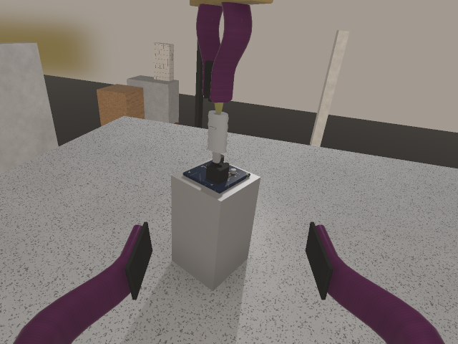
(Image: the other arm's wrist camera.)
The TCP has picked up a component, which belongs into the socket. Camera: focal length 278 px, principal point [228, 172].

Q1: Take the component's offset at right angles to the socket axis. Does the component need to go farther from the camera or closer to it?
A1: Closer to the camera, by 6 mm.
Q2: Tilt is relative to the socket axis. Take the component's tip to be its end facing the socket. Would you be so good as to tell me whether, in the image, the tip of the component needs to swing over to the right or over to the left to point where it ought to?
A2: It needs to swing 2° over to the left.
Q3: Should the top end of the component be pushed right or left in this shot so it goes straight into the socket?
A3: Right.
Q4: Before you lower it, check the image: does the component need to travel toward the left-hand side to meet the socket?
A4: No
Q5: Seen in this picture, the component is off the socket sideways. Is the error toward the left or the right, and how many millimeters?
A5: Toward the left, 1 mm
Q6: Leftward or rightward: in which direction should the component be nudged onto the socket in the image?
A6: Rightward
